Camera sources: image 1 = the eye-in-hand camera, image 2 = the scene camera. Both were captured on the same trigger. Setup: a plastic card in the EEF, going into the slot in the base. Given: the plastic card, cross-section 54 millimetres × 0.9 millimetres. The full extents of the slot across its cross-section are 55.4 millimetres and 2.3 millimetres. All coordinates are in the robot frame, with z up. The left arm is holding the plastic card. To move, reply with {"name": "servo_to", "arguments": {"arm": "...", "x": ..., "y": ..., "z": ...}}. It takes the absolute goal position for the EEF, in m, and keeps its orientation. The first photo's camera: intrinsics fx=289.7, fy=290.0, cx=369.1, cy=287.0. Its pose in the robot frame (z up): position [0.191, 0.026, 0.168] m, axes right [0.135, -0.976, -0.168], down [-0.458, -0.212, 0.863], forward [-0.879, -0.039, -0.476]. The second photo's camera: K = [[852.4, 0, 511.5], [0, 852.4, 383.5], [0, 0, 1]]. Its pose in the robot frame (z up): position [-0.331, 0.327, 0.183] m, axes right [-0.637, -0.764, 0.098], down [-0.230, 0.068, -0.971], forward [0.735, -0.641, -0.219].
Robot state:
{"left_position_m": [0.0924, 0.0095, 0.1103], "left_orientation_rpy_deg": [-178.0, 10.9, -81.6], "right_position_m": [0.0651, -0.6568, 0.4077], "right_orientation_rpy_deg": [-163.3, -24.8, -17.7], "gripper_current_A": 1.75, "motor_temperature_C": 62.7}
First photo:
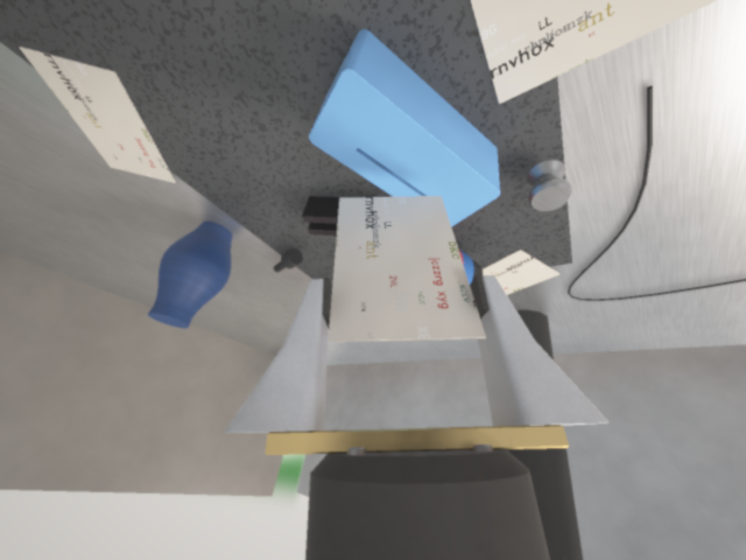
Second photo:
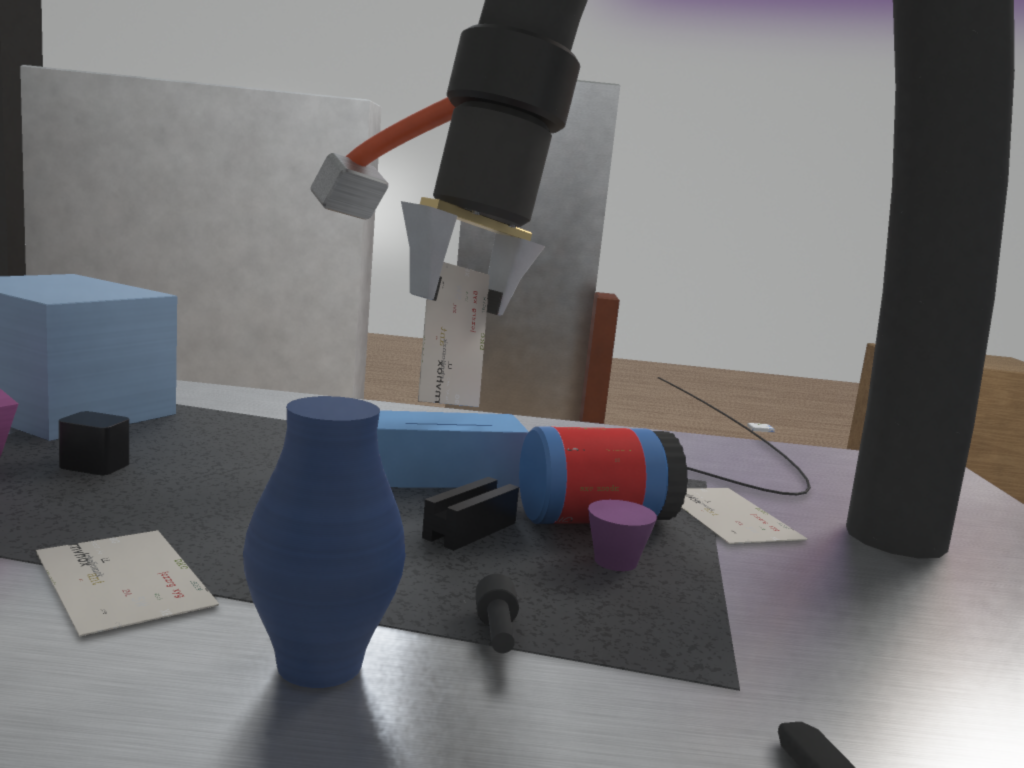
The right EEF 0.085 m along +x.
{"name": "servo_to", "arguments": {"arm": "right", "x": 0.1501, "y": -0.6568, "z": 0.4077}}
